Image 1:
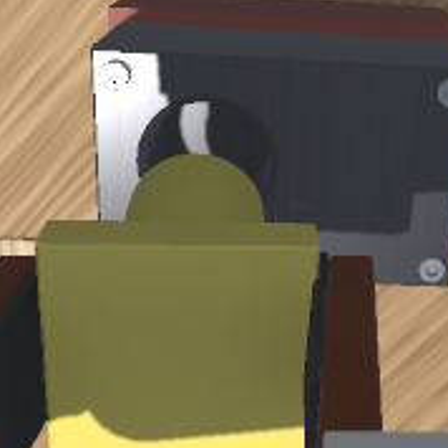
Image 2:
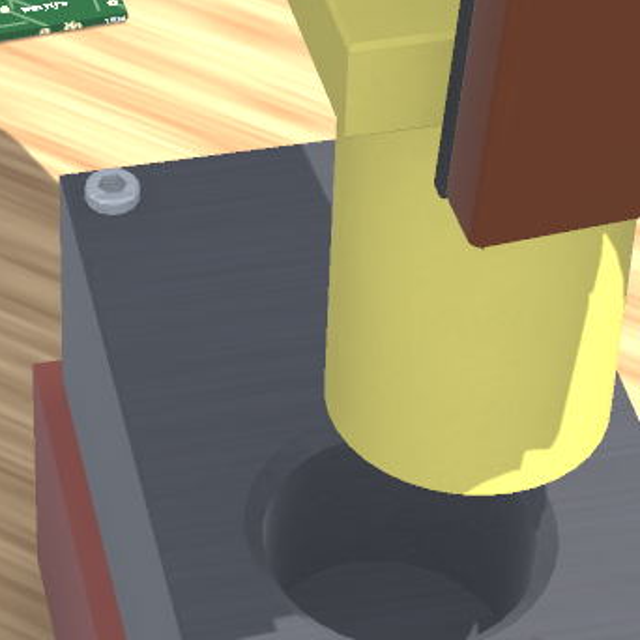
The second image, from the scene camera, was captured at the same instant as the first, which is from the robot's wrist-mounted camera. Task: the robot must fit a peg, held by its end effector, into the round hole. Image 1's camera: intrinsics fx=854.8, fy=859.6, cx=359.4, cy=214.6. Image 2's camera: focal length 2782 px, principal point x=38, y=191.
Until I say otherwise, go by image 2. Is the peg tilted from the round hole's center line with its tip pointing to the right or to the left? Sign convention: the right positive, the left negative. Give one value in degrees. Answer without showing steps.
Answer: 2

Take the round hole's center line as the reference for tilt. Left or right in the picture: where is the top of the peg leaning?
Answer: Left

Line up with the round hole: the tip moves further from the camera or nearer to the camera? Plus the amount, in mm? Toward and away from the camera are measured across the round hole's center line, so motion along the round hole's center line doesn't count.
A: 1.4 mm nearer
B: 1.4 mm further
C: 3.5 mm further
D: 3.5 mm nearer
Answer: A

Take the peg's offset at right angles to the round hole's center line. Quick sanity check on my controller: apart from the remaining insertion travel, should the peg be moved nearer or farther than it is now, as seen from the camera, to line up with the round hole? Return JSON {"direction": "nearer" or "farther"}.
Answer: {"direction": "nearer"}

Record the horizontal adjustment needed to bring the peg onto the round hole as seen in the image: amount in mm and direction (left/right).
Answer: 5.1 mm left

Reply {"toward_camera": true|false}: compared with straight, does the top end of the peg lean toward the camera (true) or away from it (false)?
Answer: {"toward_camera": false}

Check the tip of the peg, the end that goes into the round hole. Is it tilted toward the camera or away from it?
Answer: Toward the camera
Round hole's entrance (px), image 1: x=208, y=164
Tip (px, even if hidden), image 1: x=197, y=214
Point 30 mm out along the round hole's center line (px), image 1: x=193, y=211
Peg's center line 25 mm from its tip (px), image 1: x=192, y=262
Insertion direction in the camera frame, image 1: [-0.07, -0.37, 0.93]
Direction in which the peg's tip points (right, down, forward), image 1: [-0.14, -0.37, 0.92]
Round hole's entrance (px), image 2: x=400, y=526
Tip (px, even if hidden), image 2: x=465, y=407
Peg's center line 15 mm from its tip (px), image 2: x=475, y=297
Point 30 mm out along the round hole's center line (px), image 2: x=422, y=331
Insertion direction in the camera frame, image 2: [0.02, 0.73, 0.69]
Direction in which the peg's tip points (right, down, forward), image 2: [0.03, 0.77, 0.63]
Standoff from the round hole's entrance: 18.3 mm
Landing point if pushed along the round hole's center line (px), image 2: x=450, y=523
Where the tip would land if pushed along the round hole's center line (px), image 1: x=205, y=185
